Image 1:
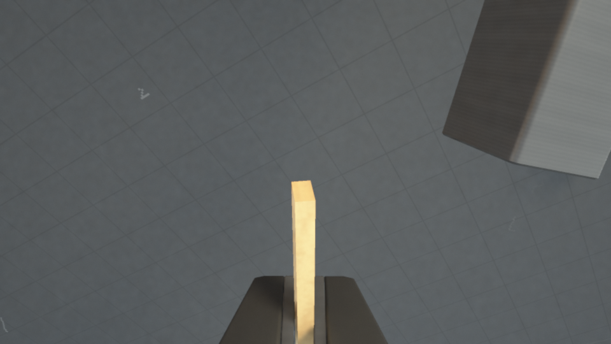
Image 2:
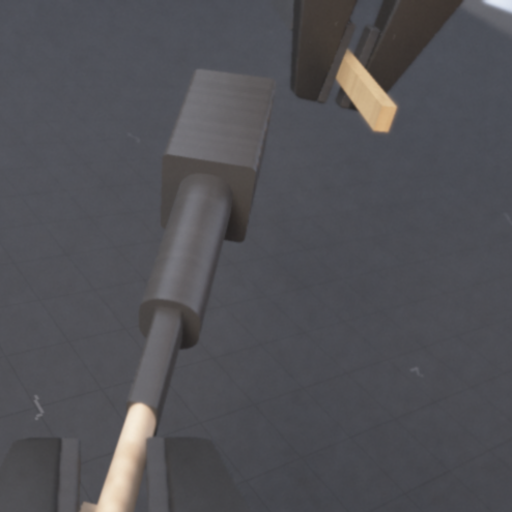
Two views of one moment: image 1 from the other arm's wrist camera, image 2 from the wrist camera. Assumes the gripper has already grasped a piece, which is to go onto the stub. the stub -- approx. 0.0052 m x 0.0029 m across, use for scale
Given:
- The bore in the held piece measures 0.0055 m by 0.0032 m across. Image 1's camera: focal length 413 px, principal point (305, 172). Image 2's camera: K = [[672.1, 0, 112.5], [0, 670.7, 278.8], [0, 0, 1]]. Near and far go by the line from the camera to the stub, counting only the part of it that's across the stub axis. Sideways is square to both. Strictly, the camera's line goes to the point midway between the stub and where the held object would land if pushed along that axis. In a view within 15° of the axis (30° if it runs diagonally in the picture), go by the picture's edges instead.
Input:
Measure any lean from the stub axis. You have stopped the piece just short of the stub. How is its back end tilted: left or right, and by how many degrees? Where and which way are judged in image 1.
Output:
Right, 8.0°
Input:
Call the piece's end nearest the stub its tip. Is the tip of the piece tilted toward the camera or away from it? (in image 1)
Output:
toward
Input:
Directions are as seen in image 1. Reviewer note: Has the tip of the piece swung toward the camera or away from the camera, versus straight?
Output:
The tip has swung 19.6° toward the camera.
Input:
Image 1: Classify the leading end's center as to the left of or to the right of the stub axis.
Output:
Right
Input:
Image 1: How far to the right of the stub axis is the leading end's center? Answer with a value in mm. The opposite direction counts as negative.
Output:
28.7
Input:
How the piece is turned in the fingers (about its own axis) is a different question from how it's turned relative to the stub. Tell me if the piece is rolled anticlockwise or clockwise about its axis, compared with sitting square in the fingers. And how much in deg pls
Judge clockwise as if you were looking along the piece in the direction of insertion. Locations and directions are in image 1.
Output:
Anticlockwise, 2.0 deg
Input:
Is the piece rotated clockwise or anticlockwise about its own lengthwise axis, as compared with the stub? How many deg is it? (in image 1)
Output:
Anticlockwise, 5.1 deg
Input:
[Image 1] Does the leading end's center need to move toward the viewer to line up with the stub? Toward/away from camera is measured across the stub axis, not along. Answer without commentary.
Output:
Yes
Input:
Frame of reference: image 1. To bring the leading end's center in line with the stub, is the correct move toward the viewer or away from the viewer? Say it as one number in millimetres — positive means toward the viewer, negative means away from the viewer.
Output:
12.1
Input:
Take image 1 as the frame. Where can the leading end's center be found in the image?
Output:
(512, 155)
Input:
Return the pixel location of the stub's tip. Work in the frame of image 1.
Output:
(302, 190)
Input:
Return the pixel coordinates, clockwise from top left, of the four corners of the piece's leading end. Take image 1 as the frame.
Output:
(438, 133), (512, 148), (601, 181), (513, 164)
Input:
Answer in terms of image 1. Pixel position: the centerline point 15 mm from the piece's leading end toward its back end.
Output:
(550, 52)
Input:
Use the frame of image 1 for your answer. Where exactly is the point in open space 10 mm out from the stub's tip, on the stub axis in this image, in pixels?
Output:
(302, 128)
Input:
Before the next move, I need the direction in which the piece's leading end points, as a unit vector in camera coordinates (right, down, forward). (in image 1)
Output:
[-0.22, 0.94, 0.26]
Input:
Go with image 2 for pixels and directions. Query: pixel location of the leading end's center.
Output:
(230, 112)
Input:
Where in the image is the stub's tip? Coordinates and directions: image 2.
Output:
(385, 119)
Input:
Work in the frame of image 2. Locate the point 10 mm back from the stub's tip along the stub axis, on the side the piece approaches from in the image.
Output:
(402, 141)
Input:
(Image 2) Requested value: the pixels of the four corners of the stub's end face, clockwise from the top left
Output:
(382, 105), (396, 107), (388, 131), (373, 130)
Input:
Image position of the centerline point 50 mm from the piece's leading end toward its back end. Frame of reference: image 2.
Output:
(169, 321)
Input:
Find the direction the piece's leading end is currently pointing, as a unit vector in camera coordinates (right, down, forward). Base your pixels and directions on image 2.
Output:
[0.28, -0.75, 0.60]
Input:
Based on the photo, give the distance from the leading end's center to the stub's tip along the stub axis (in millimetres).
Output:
3.8 mm
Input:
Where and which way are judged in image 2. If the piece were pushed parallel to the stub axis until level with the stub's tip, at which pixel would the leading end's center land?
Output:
(227, 104)
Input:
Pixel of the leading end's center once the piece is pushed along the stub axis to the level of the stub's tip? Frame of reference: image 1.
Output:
(505, 177)
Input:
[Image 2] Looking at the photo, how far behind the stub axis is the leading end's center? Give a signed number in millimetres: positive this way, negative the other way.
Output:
-20.5
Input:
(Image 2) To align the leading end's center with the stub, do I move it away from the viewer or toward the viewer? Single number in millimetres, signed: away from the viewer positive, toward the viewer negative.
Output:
20.5
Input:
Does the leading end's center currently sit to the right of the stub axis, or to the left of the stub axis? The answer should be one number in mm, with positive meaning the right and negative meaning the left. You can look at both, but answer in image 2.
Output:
-23.5
